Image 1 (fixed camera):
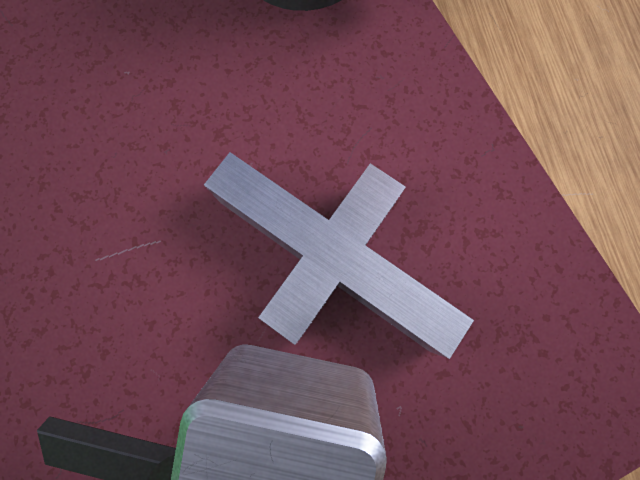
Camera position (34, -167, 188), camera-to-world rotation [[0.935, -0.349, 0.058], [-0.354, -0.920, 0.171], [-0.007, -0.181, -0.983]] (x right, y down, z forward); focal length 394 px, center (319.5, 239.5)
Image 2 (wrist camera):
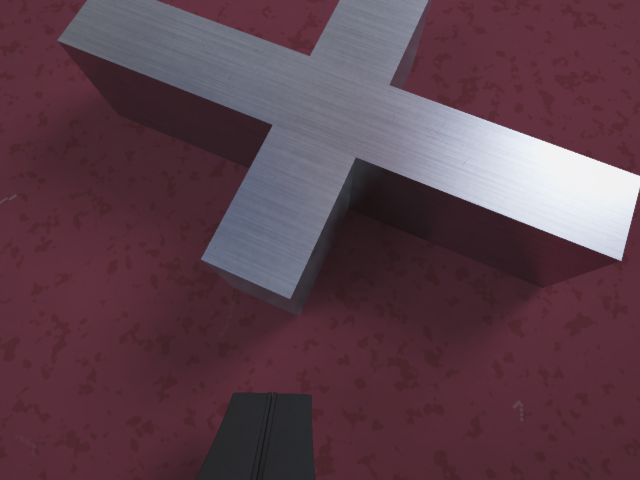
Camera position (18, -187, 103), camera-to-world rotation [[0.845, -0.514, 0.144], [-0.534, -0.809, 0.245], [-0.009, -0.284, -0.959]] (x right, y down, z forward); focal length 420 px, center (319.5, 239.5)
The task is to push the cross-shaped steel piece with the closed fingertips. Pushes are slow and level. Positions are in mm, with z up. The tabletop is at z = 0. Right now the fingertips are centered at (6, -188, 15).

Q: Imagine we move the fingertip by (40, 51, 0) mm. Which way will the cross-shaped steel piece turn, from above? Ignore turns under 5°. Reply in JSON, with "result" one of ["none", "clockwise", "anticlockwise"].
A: {"result": "clockwise"}
